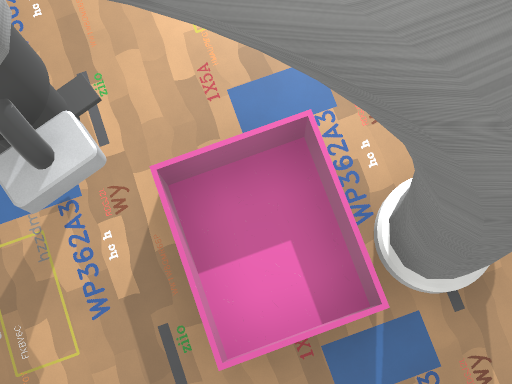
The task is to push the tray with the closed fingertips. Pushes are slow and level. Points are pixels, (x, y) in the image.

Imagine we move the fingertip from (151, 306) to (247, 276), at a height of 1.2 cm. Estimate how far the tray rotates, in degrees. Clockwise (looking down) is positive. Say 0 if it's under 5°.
-14
